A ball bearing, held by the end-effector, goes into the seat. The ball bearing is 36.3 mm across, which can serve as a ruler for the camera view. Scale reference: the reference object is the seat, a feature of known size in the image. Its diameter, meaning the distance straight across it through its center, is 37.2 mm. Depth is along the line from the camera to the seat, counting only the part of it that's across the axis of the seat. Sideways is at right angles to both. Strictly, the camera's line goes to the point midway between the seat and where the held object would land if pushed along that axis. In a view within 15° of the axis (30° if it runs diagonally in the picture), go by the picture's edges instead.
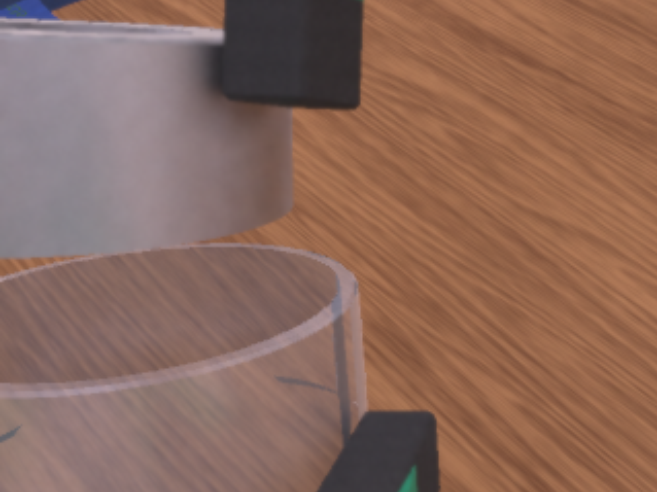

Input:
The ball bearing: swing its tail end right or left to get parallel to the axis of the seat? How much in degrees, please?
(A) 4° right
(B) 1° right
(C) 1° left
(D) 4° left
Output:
D

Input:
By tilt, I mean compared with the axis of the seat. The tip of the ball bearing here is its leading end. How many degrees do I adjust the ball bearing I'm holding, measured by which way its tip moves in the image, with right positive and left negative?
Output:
4°

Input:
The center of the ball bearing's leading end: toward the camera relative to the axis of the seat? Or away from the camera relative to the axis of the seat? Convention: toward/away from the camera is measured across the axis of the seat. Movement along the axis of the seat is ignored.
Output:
Toward

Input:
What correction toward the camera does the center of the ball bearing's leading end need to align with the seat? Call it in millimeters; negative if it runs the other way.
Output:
-3.1

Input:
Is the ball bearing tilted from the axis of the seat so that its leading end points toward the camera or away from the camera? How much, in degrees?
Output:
Toward, 1°

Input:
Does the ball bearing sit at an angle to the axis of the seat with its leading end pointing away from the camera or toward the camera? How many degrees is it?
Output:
Toward, 1°

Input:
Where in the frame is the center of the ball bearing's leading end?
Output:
[80, 207]

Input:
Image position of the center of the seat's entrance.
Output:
[142, 302]

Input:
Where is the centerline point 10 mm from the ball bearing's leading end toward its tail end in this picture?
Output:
[73, 97]

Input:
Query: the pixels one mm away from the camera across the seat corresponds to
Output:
3.2

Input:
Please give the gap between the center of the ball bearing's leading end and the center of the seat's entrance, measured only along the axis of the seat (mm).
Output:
10.9 mm

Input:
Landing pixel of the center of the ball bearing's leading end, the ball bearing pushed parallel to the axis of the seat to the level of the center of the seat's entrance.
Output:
[97, 319]

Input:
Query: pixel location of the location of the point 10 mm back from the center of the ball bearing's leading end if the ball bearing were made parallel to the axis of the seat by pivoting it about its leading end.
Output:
[63, 97]
